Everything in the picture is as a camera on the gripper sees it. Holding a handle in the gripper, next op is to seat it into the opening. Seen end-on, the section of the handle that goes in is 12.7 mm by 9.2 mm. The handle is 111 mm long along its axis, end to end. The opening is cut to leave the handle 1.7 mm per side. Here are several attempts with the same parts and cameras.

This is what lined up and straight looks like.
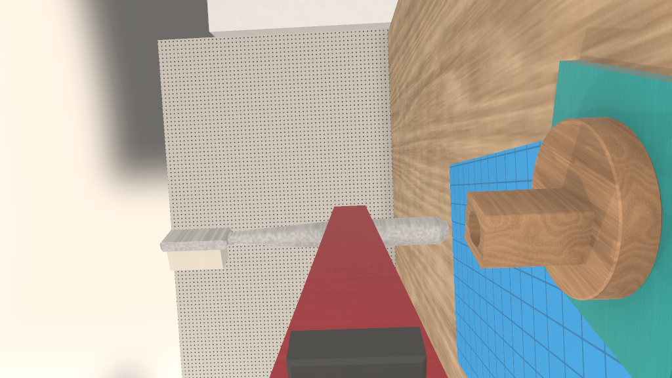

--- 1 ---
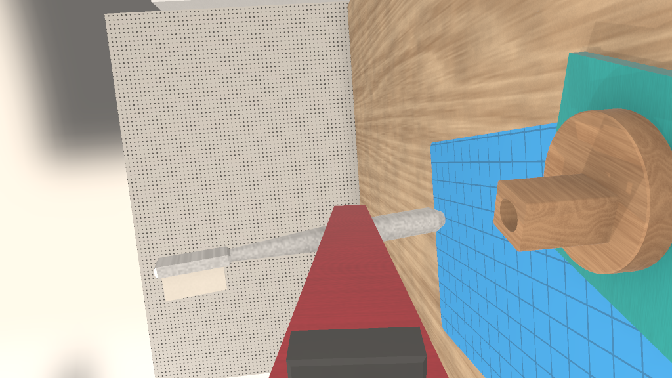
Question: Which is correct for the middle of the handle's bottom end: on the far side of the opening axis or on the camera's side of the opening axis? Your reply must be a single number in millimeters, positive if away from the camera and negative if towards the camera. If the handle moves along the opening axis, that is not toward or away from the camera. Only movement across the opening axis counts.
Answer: -2.0
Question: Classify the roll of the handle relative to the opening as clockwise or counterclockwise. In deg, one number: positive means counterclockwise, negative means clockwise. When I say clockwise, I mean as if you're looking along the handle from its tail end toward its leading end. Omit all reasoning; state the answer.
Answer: 13
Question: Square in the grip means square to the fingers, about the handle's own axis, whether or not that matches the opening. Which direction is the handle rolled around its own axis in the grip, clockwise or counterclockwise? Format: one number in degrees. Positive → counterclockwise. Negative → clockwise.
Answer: 9
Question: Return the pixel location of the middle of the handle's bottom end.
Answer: (440, 217)
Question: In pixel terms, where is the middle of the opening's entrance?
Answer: (508, 215)
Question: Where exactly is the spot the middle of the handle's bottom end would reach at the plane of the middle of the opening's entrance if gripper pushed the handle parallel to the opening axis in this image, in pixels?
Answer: (510, 211)
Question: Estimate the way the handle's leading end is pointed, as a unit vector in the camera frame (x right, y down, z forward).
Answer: [0.96, -0.15, 0.24]

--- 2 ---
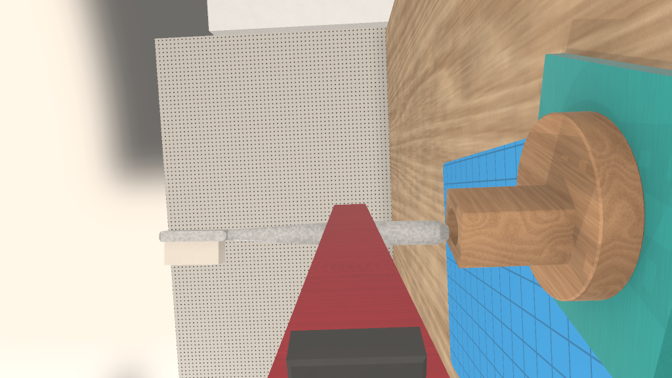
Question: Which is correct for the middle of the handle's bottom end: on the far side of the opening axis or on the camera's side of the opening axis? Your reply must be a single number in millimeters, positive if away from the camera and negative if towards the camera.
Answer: 7.0
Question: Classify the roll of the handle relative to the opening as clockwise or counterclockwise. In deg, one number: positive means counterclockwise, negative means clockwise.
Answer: 23
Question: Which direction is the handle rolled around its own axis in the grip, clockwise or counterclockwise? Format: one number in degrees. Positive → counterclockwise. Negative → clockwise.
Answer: 23
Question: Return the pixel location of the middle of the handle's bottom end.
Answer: (446, 232)
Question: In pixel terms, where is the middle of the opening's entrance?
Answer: (453, 226)
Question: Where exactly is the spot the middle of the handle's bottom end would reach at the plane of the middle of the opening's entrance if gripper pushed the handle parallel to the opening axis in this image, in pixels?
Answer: (449, 232)
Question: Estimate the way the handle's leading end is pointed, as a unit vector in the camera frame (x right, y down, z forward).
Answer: [1.00, -0.01, -0.03]

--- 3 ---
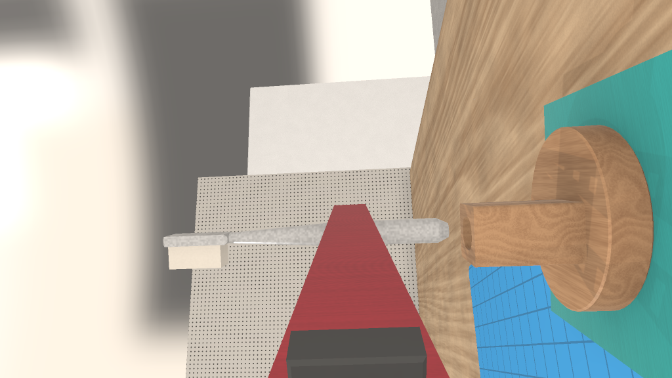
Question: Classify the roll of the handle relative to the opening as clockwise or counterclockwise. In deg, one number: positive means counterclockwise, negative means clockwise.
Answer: 0
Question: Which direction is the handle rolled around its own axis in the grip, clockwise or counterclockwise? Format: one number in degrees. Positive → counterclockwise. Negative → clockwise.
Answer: 20
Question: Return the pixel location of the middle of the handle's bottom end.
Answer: (447, 229)
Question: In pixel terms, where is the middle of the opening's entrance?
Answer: (467, 233)
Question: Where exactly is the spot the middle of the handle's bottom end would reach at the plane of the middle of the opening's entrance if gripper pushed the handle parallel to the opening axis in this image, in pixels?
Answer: (466, 229)
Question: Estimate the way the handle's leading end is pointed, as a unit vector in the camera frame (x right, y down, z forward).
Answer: [1.00, -0.04, -0.08]

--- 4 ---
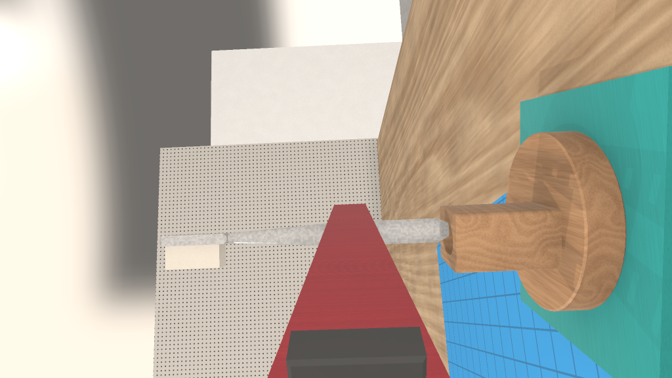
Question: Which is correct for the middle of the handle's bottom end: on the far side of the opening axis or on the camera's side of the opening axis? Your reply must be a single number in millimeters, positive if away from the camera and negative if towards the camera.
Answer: -0.8
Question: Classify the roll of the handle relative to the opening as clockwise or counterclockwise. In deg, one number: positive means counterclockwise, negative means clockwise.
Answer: 9
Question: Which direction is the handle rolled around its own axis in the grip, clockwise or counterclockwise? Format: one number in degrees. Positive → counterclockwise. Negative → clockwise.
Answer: 25
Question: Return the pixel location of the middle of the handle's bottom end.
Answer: (447, 229)
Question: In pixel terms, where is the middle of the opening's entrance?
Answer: (447, 237)
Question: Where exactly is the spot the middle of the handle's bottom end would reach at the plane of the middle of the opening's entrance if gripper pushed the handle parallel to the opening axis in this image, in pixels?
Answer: (447, 229)
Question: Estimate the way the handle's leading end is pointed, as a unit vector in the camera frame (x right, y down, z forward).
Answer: [1.00, -0.04, -0.03]
